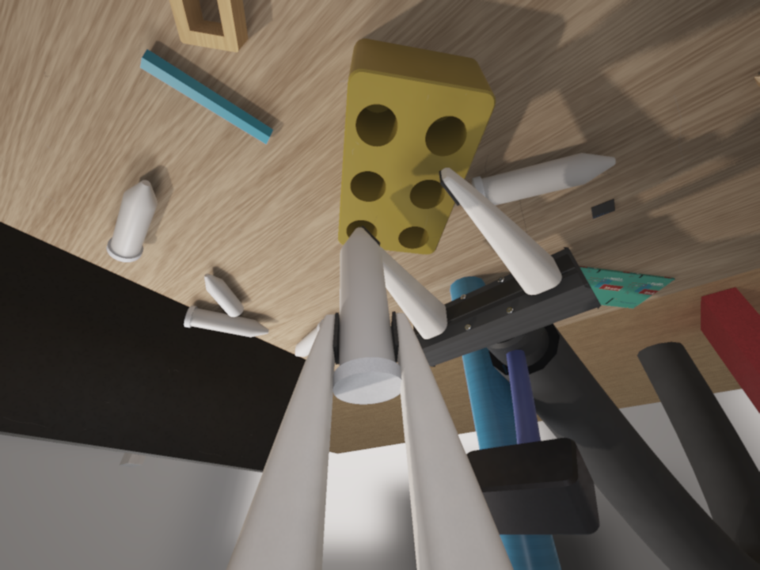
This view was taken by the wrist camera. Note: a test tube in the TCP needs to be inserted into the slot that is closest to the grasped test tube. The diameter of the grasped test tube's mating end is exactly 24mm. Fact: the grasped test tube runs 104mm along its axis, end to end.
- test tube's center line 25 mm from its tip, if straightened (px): [357, 261]
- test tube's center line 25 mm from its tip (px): [361, 258]

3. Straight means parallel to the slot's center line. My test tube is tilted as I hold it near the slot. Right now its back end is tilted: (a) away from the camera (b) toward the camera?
b

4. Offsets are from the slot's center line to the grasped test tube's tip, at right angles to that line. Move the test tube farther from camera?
No
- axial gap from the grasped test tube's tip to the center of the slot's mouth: 40.4 mm
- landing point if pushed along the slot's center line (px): [362, 191]

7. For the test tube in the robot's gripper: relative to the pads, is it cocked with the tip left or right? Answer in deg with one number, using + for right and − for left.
-2.0
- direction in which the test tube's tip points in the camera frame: [-0.08, -0.73, 0.68]
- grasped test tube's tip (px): [359, 231]
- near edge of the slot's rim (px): [369, 171]
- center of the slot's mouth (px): [368, 187]
